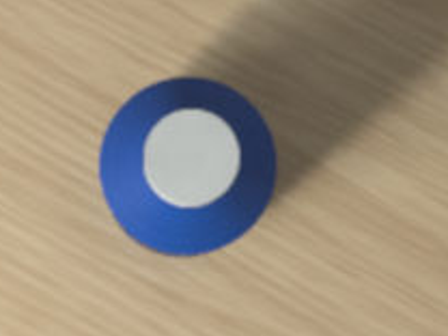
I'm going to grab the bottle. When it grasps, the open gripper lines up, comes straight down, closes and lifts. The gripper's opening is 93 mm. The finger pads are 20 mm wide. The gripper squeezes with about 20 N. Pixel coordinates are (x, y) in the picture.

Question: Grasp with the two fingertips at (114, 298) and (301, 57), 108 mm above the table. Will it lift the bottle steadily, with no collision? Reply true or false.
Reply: true
